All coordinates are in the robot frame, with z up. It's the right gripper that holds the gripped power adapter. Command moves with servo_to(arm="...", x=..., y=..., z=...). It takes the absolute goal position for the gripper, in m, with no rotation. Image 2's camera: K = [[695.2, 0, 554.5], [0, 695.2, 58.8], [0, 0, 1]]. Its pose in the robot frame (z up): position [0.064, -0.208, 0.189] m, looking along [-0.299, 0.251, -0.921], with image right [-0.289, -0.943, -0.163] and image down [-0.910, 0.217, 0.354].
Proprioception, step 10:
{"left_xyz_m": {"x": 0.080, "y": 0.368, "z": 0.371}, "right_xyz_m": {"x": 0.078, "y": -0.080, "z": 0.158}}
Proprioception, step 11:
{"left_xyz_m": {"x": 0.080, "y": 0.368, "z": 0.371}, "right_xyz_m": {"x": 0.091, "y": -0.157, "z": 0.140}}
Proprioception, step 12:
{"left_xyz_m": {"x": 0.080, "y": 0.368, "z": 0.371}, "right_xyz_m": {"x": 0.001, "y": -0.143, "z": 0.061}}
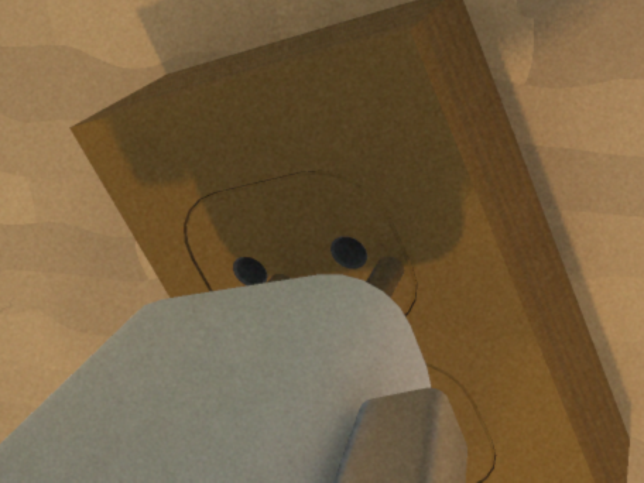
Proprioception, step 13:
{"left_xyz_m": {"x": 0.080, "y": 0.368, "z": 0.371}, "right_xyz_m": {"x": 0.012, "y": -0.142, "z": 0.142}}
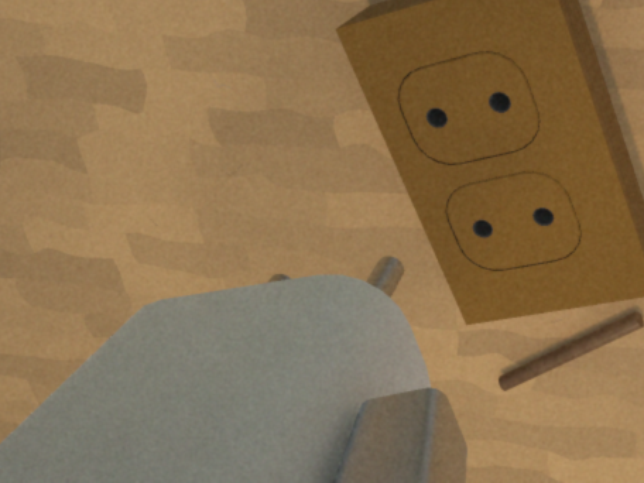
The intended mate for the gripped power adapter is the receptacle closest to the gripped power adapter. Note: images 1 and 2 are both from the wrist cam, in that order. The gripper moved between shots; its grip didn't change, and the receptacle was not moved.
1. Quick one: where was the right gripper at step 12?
{"x": 0.001, "y": -0.143, "z": 0.061}

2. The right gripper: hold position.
servo_to(arm="right", x=0.012, y=-0.142, z=0.142)
